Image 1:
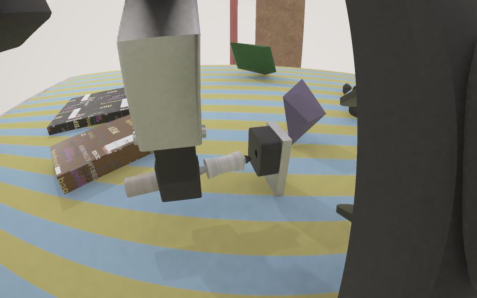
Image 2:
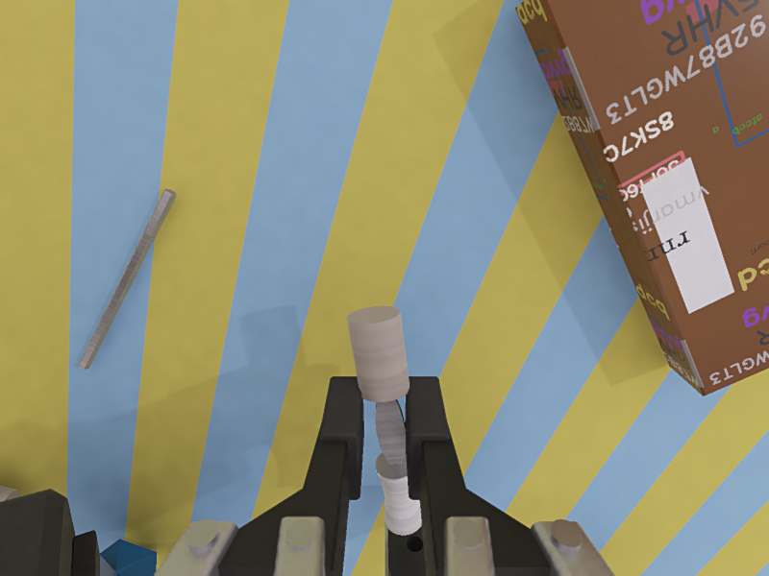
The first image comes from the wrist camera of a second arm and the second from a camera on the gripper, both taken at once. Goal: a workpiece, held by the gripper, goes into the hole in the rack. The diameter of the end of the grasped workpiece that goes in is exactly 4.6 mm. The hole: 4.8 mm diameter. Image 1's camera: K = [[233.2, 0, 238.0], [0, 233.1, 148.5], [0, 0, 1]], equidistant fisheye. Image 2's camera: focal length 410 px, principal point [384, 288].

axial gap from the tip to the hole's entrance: 4 mm
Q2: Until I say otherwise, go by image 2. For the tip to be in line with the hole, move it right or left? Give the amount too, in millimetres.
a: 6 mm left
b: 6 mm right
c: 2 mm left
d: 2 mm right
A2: d
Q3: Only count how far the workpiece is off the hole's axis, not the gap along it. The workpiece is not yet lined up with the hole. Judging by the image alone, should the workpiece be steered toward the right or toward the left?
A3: Toward the right
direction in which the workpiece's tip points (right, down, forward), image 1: [0.93, -0.22, 0.30]
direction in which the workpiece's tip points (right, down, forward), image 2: [0.13, 0.93, 0.36]
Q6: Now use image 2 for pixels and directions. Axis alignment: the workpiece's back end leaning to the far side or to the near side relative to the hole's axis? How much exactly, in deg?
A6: far side, 1.5 degrees
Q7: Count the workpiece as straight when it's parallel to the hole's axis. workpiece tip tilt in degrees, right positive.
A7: 7.5
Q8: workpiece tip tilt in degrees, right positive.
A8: 7.5
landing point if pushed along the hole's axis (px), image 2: [406, 540]
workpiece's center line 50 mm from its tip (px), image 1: [159, 180]
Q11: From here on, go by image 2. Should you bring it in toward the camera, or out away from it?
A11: In toward the camera
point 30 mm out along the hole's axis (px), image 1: [202, 160]
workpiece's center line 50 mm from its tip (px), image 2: [383, 382]
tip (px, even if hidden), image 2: [406, 530]
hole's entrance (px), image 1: [256, 153]
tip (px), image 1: [250, 158]
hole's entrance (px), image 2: [414, 543]
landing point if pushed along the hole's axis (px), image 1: [257, 157]
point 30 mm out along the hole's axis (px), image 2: [418, 465]
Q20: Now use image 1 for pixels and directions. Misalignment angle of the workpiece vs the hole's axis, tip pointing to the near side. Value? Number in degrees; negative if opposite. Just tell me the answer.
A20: -4.9
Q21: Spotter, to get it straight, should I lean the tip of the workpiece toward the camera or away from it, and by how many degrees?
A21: Toward the camera, 4.9°
